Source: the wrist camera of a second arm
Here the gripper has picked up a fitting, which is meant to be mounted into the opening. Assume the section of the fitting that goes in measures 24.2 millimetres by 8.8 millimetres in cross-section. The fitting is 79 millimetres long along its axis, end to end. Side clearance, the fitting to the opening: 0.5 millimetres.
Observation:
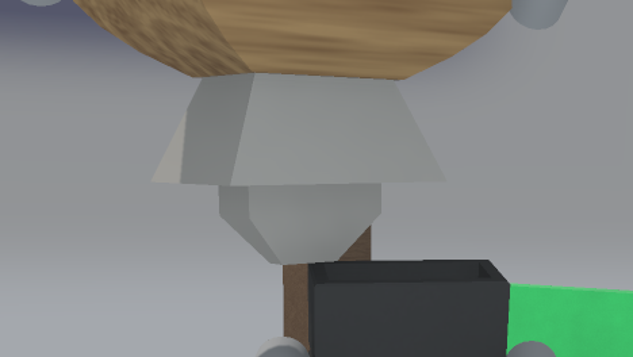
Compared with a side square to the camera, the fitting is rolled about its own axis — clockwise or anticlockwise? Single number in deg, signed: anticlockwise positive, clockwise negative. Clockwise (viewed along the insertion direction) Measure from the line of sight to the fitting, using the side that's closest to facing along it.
33.2

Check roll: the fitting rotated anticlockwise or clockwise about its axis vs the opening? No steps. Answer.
anticlockwise

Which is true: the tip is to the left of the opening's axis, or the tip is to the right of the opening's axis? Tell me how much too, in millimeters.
16.2 mm left

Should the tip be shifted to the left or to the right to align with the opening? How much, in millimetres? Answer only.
16.2 mm right

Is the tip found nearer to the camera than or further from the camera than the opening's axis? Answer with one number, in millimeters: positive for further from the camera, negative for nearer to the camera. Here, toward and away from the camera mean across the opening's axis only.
1.7

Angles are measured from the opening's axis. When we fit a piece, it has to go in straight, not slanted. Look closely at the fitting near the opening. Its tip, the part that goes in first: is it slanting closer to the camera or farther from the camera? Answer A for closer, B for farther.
A

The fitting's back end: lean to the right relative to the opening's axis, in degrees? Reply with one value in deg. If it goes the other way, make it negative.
-1.2

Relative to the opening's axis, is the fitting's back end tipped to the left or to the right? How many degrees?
1.2° left

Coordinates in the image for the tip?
(303, 262)

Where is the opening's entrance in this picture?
(406, 270)

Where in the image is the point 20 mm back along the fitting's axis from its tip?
(300, 131)

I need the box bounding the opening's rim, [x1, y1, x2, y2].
[323, 262, 492, 280]

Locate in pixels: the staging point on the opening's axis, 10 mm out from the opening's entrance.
(408, 207)

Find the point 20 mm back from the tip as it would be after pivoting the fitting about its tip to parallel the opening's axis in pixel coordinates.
(302, 133)

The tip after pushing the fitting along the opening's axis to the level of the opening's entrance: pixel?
(303, 266)
